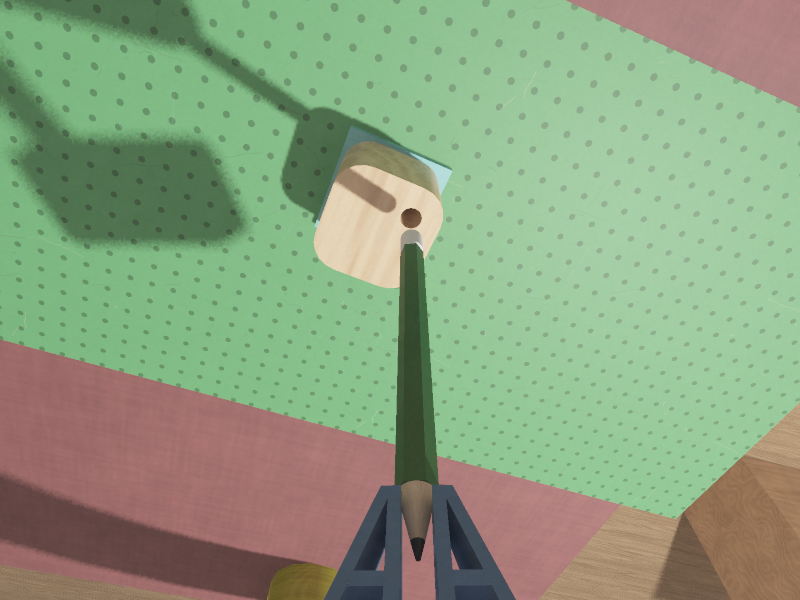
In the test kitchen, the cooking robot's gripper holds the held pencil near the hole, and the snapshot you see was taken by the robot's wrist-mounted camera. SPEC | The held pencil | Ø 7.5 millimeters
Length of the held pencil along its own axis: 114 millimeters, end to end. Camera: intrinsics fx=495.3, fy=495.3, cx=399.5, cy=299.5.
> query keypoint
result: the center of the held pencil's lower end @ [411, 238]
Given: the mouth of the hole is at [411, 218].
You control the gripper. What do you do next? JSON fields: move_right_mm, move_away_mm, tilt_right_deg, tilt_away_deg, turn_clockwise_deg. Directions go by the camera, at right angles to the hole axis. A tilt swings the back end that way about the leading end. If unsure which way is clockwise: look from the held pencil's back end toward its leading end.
{"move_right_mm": 0.0, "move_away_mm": -0.3, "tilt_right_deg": 0, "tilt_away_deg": 0, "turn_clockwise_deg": 0}
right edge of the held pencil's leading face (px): [419, 238]
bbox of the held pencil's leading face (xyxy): [403, 230, 419, 245]
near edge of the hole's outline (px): [410, 208]
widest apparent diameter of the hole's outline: 22 px
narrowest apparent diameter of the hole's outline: 20 px
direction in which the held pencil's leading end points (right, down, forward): [0.01, -0.52, 0.86]
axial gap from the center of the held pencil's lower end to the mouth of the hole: 17 mm
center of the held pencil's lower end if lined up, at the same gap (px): [411, 237]
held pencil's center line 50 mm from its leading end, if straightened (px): [413, 319]
